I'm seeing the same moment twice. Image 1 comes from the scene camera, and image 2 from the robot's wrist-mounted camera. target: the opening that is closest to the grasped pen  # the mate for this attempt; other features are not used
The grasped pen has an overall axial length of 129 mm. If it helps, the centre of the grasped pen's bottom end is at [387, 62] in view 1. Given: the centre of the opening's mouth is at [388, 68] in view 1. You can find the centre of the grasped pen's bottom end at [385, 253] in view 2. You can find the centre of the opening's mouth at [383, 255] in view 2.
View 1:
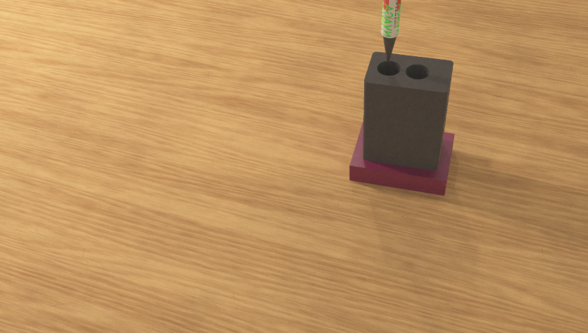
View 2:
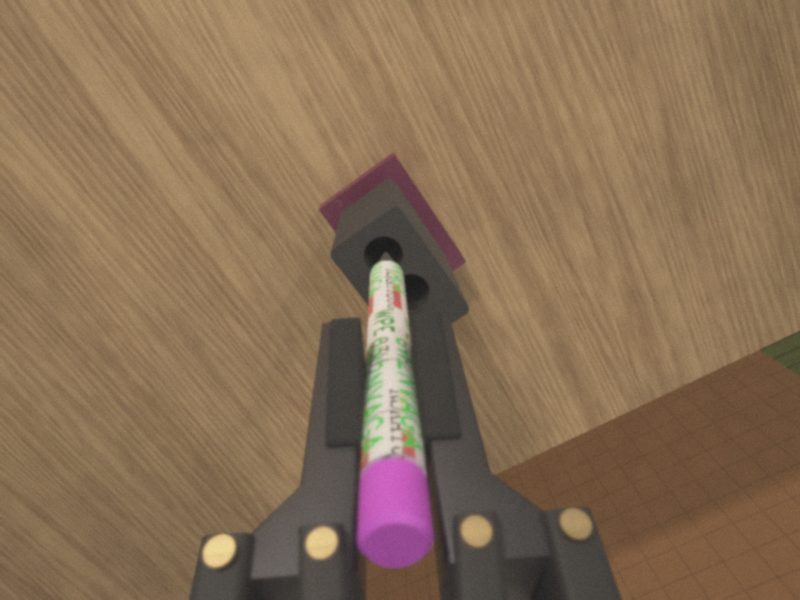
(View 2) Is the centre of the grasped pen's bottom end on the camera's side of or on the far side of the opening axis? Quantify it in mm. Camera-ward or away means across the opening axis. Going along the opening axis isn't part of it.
Camera's side, 1.9 mm
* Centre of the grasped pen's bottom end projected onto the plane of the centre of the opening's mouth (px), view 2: [385, 250]
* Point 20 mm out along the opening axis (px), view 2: [384, 272]
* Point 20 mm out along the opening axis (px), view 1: [390, 42]
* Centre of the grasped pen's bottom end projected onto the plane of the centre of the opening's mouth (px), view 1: [387, 66]
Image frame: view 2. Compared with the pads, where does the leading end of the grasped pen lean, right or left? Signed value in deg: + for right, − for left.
+1
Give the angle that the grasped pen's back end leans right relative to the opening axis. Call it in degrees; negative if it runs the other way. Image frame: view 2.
-1
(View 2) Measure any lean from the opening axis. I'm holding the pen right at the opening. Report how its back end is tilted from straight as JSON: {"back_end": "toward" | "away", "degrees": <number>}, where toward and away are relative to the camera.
{"back_end": "away", "degrees": 2}
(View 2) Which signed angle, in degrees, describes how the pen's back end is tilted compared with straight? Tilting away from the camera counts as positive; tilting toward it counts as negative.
+2°
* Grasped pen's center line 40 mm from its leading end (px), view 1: [391, 10]
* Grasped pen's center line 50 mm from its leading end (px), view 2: [387, 309]
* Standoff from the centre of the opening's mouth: 3.0 mm
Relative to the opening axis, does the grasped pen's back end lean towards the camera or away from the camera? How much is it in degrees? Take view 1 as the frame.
Towards, 2°
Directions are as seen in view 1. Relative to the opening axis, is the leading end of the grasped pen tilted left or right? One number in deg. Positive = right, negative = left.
-1
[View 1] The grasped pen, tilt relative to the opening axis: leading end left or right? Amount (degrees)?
Left, 1°
